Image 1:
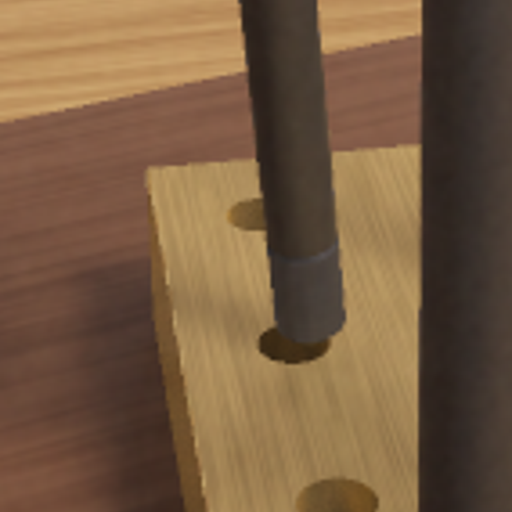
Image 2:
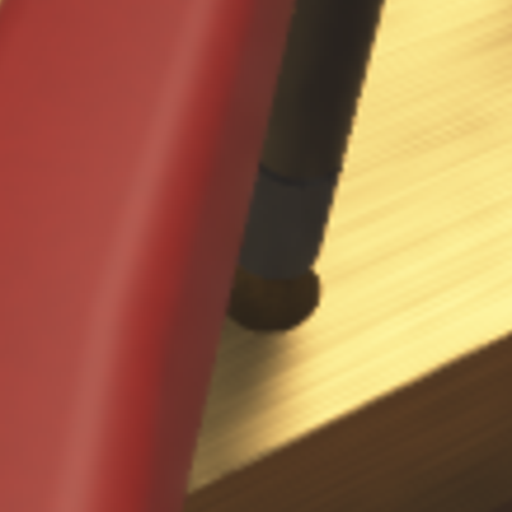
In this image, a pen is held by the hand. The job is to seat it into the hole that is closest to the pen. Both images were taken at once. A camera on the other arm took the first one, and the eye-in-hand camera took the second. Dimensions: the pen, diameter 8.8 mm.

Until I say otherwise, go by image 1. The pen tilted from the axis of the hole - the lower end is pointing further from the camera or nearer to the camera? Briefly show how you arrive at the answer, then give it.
If it were straight, the pen would be seen about 58° from end-on
It's seen about 50° from end-on
Its upper end leans 58 - 50 = 8° nearer to the camera, so its lower end points further from the camera
Final answer: Further

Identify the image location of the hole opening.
[294, 343]

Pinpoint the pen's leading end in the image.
[311, 325]

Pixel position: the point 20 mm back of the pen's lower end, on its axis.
[298, 196]

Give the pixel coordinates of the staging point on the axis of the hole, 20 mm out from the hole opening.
[291, 203]

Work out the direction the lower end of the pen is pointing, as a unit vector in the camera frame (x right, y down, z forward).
[0.07, 0.85, 0.53]

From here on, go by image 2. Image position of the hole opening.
[270, 290]

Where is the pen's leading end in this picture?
[271, 246]

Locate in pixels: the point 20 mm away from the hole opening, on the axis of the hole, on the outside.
[273, 134]

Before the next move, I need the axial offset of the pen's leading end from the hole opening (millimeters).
3.0 mm

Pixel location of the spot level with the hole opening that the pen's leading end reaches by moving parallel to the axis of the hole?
[271, 269]

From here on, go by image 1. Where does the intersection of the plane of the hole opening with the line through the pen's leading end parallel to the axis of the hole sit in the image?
[311, 346]

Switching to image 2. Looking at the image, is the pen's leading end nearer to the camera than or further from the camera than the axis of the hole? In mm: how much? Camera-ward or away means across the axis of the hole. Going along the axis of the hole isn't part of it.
Further, 2.4 mm

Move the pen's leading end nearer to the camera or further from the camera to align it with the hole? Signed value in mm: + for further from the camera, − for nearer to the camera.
-2.4
